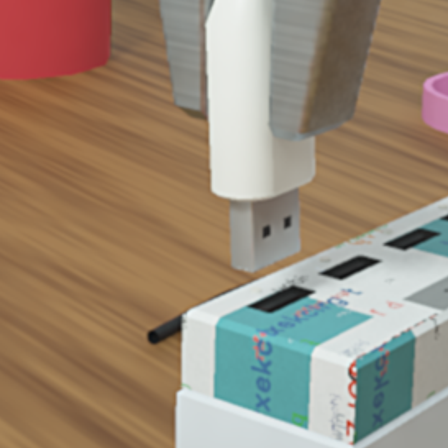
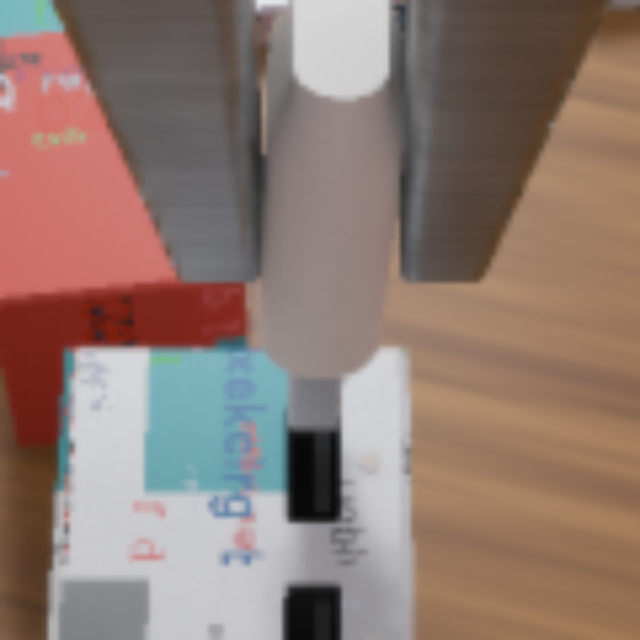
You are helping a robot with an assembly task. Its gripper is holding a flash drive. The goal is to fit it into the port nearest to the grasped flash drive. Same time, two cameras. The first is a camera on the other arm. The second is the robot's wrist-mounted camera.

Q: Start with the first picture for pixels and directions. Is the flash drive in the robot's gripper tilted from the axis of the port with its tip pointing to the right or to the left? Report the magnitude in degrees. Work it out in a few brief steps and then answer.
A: Tip at (266, 259)
30 mm back along its center line: (261, 70)
If it were straight, that would be at (272, 71)
The difference has a component of 11.1 px to the left
At about 6.66 px/mm, that's 11.1 / 6.66 = 1.7 mm
Its top leans asin(1.7 / 30) = 3° that way, so its tip points to the right
Answer: 3° right
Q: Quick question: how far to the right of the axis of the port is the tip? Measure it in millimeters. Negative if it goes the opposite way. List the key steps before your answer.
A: Tip at (266, 259), port at (282, 299)
Gap along the axis ≈ 7.8 mm
Pushed straight in, it lands at (264, 306)
Its miss has a component of 17.0 px to the left
Scale that way ≈ 6.38 px/mm
Offset = 17.0 / 6.38 = 2.7 mm
Answer: -2.7
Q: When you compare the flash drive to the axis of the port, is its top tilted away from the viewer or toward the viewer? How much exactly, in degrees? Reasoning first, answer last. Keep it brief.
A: If it were straight, the flash drive would be seen about 70° from end-on
It's seen about 71° from end-on
Its top leans 71 - 70 = 1° away from the viewer, so its tip points toward the viewer
Answer: 1° away
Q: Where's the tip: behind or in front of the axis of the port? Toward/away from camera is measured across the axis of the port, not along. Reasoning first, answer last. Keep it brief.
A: The first picture: tip at (266, 259), port at (282, 299)
The second picture: tip at (313, 375), port at (313, 462)
Let g be the gap along the axis, d the offset away from the first picture's camera, and s the offset to the right in the first picture
s ≈ -2.7 mm
In the first picture it looks 6.0 mm out along the axis: 0.93 g + 0.36 d = 6.0
In the second picture it looks 7.8 mm out along the axis: 0.53 g - 0.69 d - 0.5 s = 7.8
Solving: g = 7.8 mm, d = -3.4 mm
Answer: in front
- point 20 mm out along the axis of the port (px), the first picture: (286, 178)
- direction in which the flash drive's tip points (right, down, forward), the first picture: [0.00, 0.97, 0.24]
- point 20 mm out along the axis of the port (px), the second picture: (311, 338)
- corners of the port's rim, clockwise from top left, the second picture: (285, 404), (340, 404), (340, 521), (284, 521)
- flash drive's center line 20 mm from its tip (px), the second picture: (324, 235)
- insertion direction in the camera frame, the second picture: [0.00, 0.45, 0.89]
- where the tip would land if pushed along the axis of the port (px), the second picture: (313, 422)
